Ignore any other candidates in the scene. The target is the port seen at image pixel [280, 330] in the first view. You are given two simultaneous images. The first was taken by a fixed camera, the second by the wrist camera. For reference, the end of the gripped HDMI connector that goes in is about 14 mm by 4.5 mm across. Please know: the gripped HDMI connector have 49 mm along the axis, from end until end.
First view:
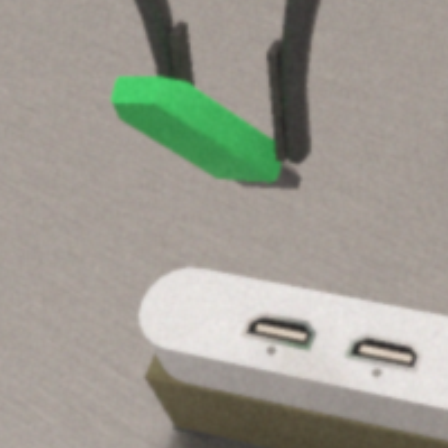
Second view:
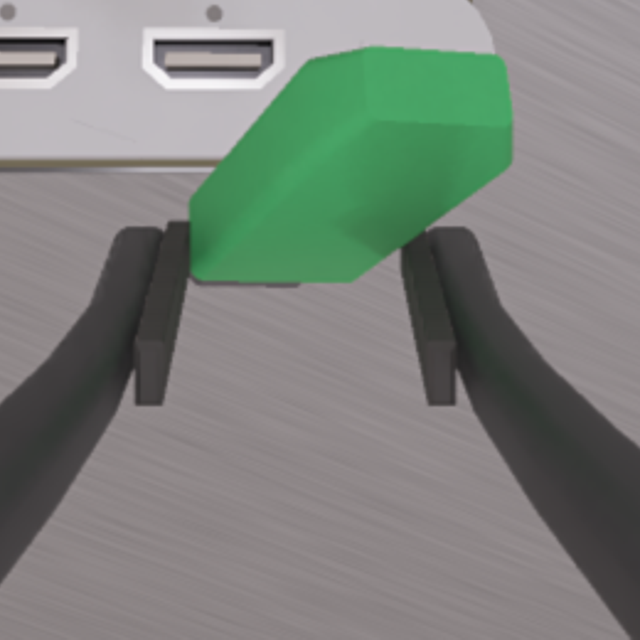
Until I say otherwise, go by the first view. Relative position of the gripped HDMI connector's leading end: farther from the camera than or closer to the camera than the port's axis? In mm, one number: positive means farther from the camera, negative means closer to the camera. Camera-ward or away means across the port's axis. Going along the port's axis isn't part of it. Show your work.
Tip at (274, 178), port at (280, 330)
Gap along the axis ≈ 24.9 mm
Pushed straight in, it lands at (301, 243)
Its miss has a component of 70.1 px farther from the camera
Scale that way ≈ 3.82 px/mm
Offset = 70.1 / 3.82 = 18.4 mm
Final answer: +18.4
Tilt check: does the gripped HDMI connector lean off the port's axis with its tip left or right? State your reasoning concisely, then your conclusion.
Tip at (274, 178)
30 mm back along its center line: (191, 125)
If it were straight, that would be at (236, 90)
The difference has a component of 55.4 px left
At about 5.16 px/mm, that's 55.4 / 5.16 = 10.7 mm
Its rear end leans asin(10.7 / 30) = 21° that way, so its tip points right
Final answer: Right
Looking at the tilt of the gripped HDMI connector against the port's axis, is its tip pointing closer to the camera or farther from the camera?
Farther
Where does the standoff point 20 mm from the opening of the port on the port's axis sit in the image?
(256, 280)
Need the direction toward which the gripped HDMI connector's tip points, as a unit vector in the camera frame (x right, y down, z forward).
[0.58, 0.23, 0.78]
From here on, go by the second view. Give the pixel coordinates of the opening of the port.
(213, 58)
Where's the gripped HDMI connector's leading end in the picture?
(246, 263)
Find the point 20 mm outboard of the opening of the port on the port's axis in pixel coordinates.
(216, 40)
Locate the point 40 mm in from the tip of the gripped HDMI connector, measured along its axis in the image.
(393, 127)
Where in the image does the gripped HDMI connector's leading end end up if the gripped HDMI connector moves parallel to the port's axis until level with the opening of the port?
(237, 254)
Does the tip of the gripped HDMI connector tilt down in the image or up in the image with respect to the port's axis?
Down
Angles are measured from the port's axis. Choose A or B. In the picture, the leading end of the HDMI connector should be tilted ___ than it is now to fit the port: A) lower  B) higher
B
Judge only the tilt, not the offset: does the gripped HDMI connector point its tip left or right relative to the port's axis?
Left
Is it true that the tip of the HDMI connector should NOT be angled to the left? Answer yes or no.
yes
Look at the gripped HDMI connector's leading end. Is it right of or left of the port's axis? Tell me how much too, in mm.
Right, 3.1 mm
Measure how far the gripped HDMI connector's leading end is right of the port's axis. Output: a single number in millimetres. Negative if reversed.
+3.1
